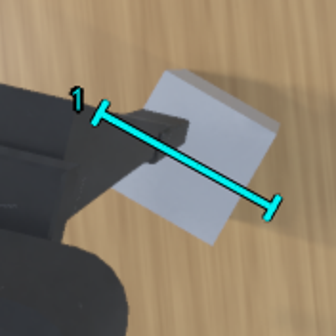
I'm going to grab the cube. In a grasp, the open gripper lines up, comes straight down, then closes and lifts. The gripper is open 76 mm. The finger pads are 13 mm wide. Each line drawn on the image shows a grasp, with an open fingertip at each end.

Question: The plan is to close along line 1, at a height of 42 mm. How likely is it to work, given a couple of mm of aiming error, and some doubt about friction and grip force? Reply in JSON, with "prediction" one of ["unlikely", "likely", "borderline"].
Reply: {"prediction": "likely"}
